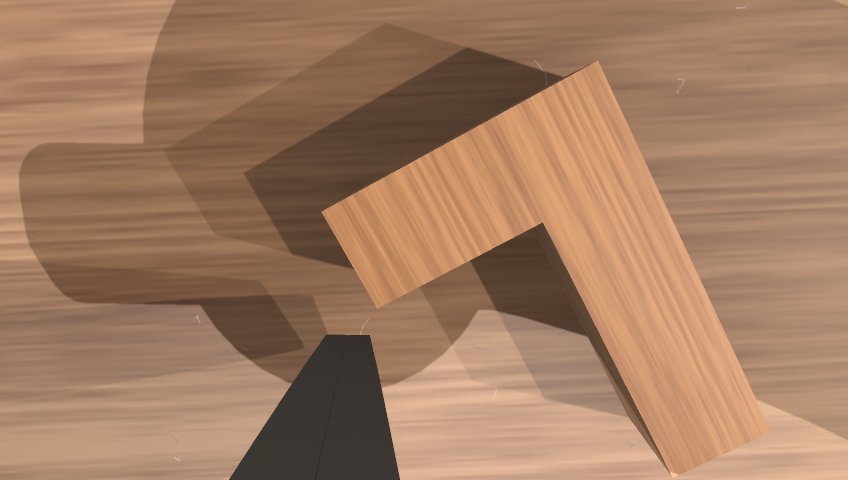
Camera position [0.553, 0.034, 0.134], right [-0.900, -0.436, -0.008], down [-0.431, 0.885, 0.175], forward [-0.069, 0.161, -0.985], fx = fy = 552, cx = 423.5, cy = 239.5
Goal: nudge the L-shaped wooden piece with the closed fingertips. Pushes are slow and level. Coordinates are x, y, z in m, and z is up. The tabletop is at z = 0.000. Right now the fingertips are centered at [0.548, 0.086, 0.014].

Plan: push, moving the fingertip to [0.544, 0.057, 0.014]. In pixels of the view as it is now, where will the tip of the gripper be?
[419, 253]

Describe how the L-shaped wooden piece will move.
It slides, and turns clockwise by about 15° (seen from above).

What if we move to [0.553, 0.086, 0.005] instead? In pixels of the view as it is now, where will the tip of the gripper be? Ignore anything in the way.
[336, 334]
